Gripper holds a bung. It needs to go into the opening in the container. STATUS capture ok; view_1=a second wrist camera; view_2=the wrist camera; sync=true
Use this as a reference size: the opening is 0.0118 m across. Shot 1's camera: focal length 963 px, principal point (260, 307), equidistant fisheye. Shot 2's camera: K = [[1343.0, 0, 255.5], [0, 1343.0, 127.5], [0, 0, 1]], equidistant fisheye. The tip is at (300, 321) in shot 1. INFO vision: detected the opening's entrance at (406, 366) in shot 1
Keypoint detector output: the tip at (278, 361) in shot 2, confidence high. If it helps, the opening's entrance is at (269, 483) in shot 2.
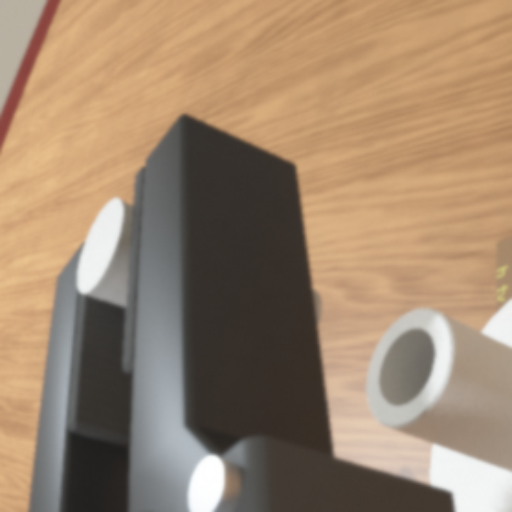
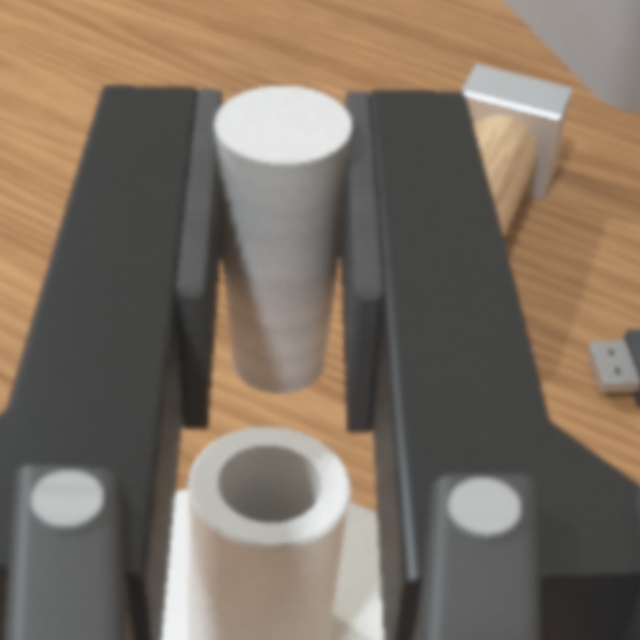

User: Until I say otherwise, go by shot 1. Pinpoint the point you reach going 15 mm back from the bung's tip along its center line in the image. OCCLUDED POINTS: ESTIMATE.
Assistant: (203, 284)

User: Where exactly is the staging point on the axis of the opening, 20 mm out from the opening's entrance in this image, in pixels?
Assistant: (296, 319)

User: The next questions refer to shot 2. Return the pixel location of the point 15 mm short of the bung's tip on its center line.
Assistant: (280, 248)

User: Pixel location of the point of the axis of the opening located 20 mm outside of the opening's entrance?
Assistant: (279, 356)

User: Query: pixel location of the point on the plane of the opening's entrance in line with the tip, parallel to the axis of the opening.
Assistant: (269, 483)

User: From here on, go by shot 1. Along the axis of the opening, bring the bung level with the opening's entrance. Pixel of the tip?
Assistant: (406, 366)

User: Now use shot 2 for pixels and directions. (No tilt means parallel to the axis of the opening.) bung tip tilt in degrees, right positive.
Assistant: 2

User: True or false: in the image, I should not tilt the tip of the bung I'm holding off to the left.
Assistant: False
